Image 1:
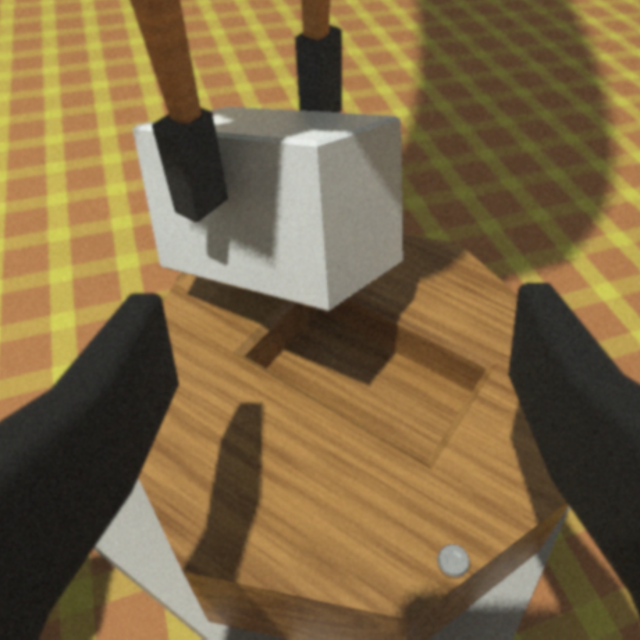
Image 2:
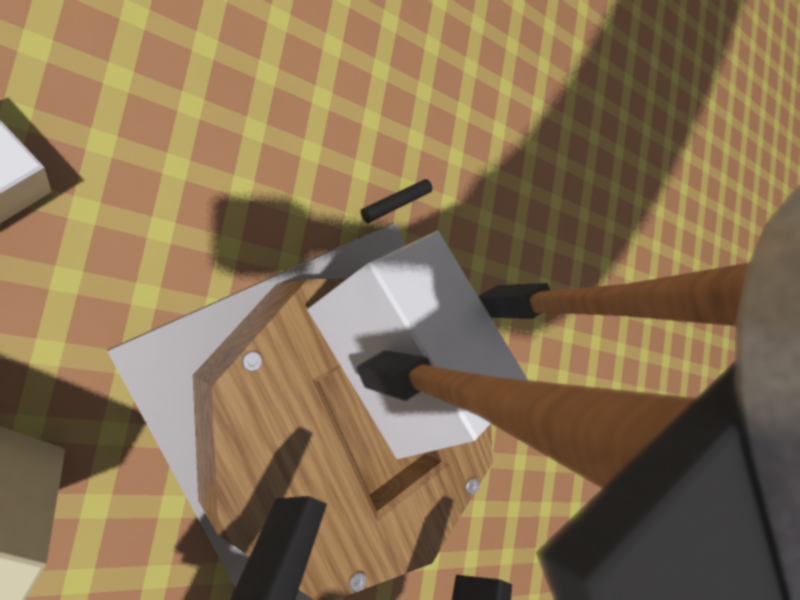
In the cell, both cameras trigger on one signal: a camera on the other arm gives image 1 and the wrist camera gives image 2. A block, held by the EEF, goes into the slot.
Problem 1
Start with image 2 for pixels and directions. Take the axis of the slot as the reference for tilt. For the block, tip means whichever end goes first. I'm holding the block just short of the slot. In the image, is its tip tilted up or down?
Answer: Down
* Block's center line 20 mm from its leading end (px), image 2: (421, 343)
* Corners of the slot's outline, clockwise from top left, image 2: (319, 382), (393, 338), (445, 462), (379, 513)
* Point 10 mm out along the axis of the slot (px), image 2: (400, 430)
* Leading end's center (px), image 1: (280, 266)
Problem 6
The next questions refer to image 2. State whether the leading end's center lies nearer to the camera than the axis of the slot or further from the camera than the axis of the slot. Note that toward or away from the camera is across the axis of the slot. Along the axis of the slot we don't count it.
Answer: Nearer
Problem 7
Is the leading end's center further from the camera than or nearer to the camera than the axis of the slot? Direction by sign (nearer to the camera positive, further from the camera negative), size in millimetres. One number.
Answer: 18
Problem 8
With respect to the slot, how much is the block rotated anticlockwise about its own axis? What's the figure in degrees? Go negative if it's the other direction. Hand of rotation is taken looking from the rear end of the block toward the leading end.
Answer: 0
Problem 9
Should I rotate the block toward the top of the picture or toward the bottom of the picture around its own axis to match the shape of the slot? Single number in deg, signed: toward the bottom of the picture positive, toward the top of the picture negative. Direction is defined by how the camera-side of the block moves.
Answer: 0
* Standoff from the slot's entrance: 17 mm
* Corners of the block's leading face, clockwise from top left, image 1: (166, 268), (245, 233), (397, 264), (328, 311)
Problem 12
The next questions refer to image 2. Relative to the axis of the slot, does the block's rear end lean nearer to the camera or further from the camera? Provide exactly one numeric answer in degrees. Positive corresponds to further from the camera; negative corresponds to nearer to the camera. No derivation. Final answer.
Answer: 1
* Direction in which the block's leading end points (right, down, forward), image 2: [-0.59, 0.36, 0.72]
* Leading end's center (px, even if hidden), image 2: (383, 361)
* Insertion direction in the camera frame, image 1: [-0.03, 0.68, 0.74]
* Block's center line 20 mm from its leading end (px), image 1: (272, 189)
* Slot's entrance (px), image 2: (386, 425)
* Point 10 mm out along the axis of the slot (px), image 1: (367, 332)
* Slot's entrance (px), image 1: (365, 357)
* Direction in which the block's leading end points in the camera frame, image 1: [0.04, 0.90, 0.44]
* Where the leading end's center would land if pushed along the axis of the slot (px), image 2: (360, 357)
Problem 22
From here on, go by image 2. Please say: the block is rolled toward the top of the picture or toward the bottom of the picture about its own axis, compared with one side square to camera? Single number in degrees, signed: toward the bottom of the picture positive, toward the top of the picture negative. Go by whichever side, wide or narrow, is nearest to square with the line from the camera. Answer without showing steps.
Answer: 7
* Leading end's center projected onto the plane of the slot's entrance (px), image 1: (284, 310)
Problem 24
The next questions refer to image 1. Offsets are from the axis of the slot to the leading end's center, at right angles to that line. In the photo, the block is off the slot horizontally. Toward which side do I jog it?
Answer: The right side
